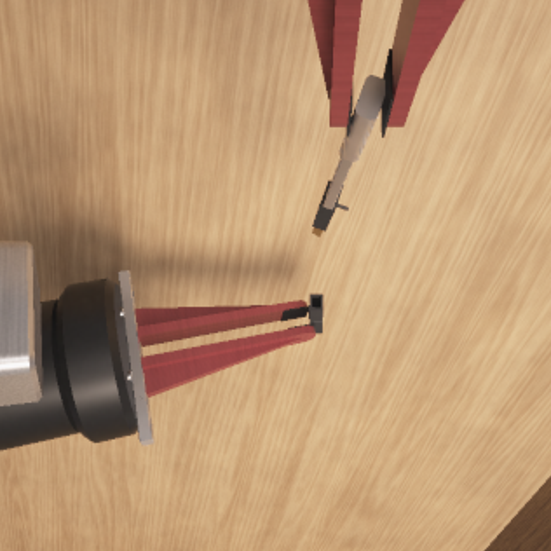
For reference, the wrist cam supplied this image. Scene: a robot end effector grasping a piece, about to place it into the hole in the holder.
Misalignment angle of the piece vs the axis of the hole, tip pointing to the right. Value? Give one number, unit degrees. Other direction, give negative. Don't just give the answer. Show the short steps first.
Tip at x=317, y=229
50 mm back along its center line: x=342, y=169
If it were straight, that would be at x=319, y=140
The difference has a component of 23.0 px to the right
At about 3.16 px/mm, that's 23.0 / 3.16 = 7.3 mm
Its tail end leans asin(7.3 / 50) = 8° that way, so its tip points to the left
So: -8
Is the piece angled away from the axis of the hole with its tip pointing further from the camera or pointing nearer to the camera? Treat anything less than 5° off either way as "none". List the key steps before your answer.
If it were straight, the piece would be seen about 35° from end-on
It's seen about 24° from end-on
Its tail end leans 35 - 24 = 11° nearer to the camera, so its tip points further from the camera
So: Further
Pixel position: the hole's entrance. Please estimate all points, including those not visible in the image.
x=316, y=302
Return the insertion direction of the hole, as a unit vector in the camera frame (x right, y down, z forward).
[0.02, 0.46, 0.89]
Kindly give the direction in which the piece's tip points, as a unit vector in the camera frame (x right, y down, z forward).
[-0.12, 0.25, 0.96]
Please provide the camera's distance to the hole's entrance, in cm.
26.3 cm
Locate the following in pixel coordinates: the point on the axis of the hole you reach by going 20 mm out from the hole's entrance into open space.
x=316, y=284
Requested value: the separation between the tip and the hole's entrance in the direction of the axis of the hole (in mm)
66.0 mm
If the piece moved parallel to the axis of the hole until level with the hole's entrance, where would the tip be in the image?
x=316, y=301
